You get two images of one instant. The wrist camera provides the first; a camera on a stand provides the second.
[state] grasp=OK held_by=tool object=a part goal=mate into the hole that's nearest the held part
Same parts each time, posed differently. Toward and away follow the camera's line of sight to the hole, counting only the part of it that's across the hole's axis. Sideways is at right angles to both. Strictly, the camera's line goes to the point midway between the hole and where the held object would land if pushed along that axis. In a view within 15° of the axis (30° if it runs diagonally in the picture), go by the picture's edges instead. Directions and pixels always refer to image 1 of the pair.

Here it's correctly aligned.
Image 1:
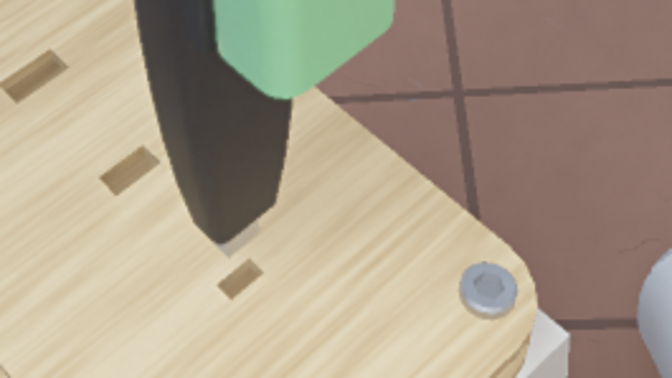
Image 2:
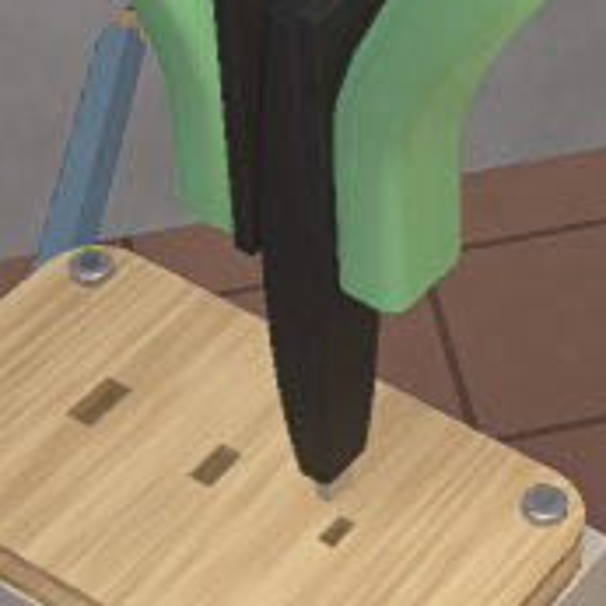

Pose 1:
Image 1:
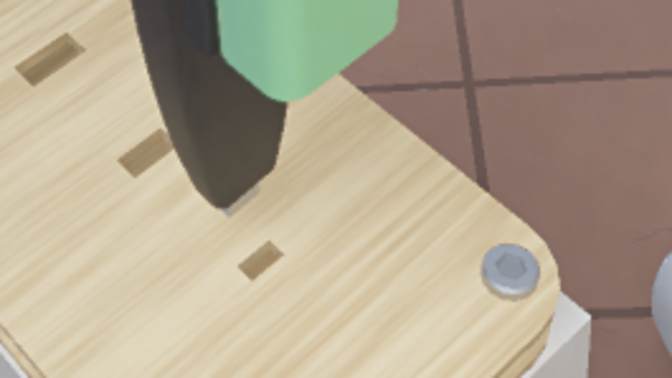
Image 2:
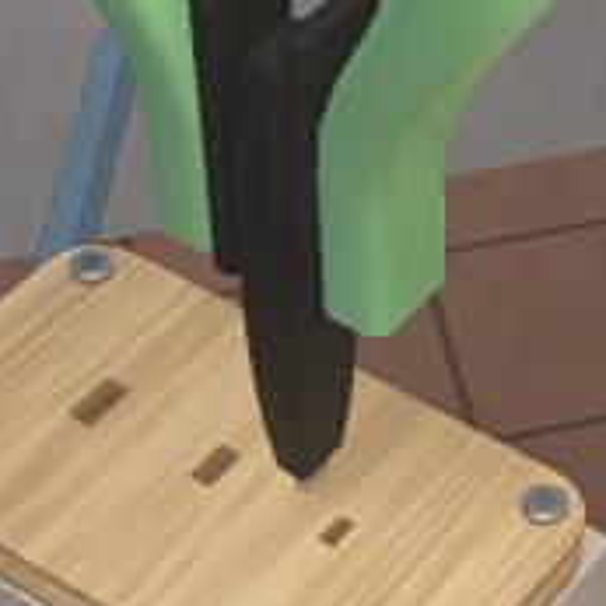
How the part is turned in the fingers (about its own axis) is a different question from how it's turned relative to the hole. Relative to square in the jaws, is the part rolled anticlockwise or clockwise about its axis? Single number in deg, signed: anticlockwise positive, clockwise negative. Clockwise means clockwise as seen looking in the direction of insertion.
-0.2

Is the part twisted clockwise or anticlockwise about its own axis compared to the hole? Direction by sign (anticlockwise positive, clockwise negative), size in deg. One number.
0.0

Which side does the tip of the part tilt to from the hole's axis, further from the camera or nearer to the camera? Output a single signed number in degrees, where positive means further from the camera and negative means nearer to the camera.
+6.0

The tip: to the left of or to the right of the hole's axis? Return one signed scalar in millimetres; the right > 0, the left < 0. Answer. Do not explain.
-1.8

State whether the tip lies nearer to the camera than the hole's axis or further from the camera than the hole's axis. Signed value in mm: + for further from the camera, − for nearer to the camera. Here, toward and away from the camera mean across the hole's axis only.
+3.5

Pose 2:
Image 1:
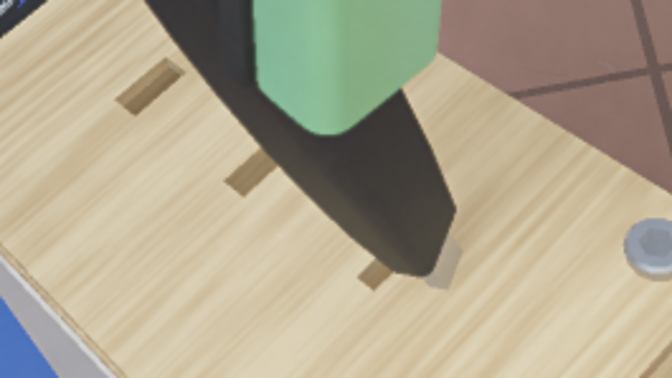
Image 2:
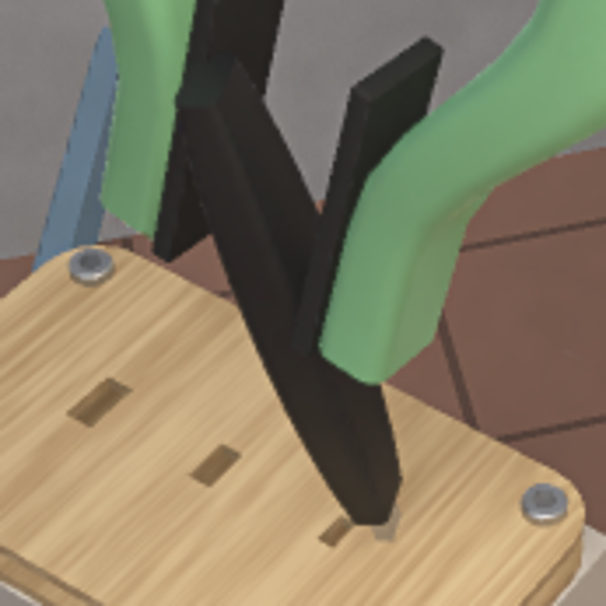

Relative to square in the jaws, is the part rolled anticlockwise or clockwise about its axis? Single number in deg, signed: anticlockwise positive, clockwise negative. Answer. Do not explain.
+24.4

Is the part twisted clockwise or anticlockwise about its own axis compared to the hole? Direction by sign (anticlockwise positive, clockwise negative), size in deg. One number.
+21.4

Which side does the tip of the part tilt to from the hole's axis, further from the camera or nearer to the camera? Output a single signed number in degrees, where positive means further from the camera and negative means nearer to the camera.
-4.6

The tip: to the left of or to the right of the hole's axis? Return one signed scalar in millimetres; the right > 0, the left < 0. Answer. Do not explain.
+5.4

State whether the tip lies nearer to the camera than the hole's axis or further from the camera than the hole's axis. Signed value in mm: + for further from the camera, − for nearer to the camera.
-2.2

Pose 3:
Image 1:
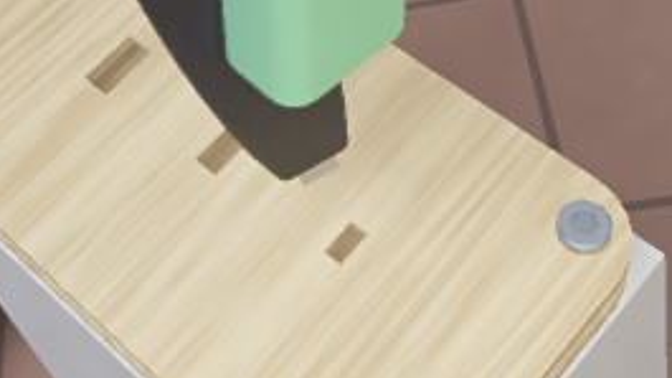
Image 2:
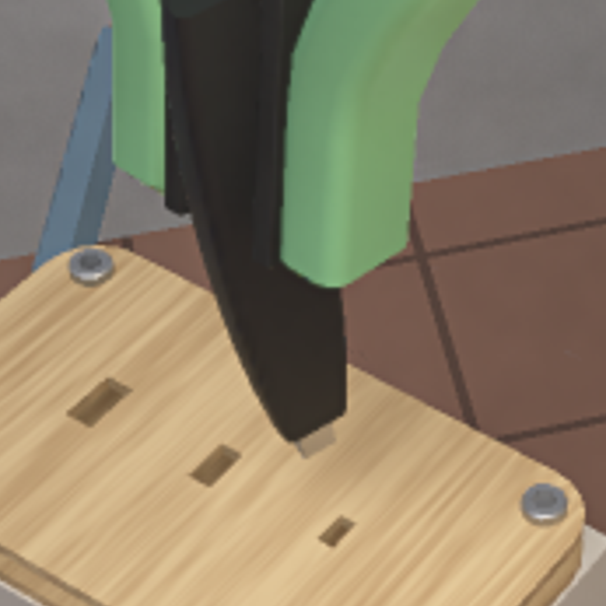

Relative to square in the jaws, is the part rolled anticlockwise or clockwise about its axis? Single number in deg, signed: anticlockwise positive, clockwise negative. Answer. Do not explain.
-17.8

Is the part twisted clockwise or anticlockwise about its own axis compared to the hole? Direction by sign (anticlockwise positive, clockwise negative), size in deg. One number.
-22.0

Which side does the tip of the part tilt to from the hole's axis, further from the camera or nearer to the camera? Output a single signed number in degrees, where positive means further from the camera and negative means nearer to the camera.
+3.8

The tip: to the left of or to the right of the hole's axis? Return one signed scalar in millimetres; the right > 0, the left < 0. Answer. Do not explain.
-1.4

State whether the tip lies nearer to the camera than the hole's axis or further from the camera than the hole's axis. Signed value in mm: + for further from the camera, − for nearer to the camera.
+1.9

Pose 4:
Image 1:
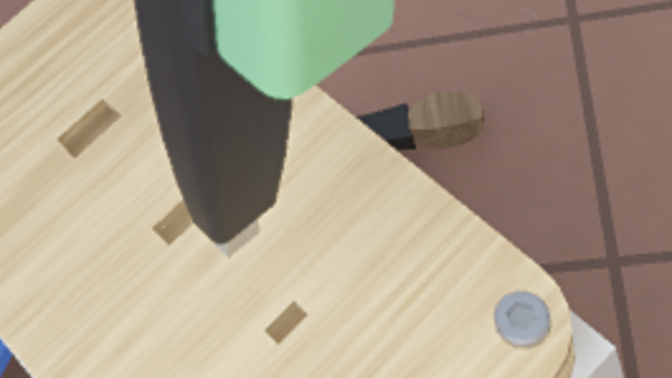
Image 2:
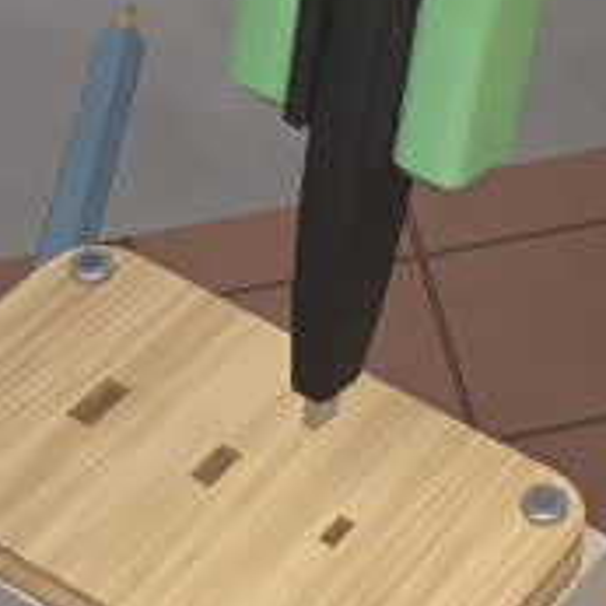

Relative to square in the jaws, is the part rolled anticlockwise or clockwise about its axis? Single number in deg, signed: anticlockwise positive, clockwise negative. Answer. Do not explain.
0.0

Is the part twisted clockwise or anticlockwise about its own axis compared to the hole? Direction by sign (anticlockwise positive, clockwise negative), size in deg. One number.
+0.8

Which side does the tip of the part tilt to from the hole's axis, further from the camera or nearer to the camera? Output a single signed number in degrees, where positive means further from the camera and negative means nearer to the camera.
-0.9

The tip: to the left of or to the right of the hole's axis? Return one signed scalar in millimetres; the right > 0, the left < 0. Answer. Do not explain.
-0.4

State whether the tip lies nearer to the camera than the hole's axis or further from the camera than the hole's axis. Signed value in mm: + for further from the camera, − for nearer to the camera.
+1.5

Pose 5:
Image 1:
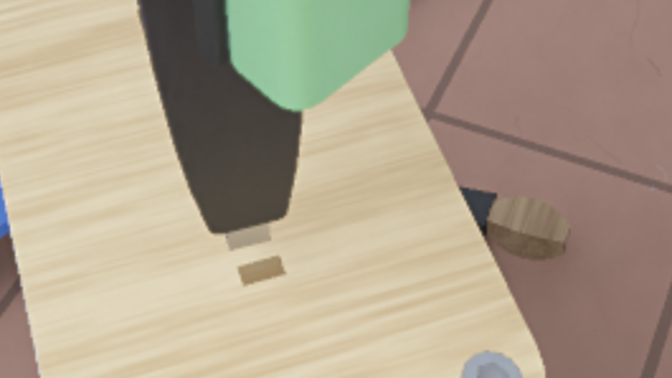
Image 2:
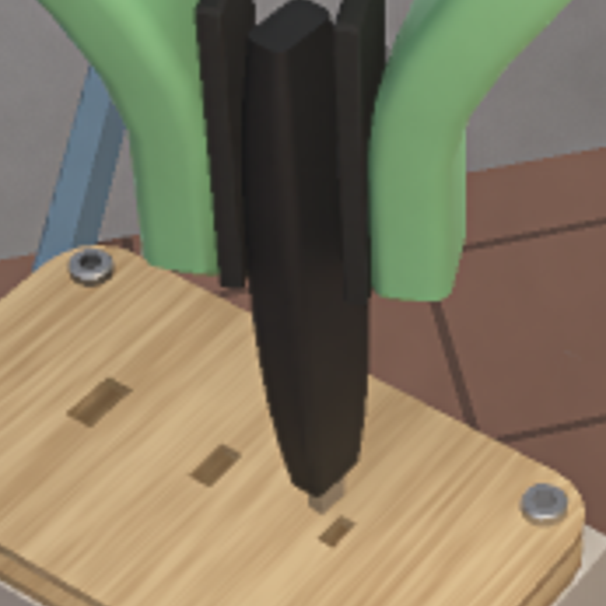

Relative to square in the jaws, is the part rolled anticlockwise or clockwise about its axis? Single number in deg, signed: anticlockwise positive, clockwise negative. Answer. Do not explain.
-27.7

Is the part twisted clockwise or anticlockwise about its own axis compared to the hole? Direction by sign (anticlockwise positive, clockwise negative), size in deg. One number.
-2.1

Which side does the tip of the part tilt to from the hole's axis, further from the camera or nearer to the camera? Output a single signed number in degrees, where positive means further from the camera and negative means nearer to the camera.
+0.3

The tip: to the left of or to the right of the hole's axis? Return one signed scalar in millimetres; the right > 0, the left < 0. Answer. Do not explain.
-1.0
